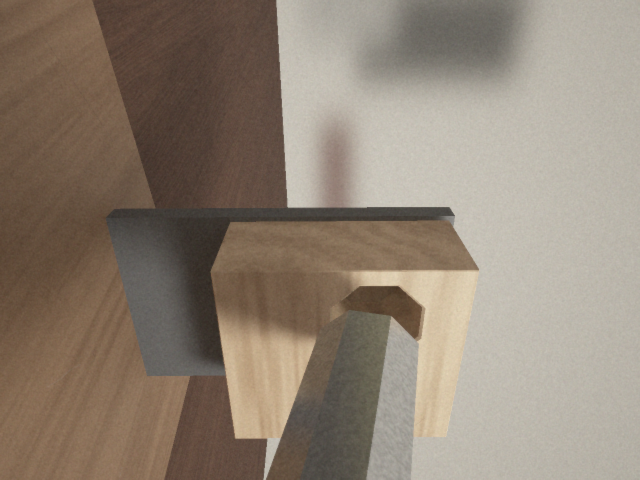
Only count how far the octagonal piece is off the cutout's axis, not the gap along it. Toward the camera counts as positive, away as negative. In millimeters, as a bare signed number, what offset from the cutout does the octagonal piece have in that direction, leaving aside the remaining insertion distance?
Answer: 4
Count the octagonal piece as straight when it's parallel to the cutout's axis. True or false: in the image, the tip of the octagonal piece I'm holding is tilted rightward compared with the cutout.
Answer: True
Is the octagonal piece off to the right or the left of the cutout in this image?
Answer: The left
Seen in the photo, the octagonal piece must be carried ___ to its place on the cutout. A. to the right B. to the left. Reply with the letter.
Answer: A
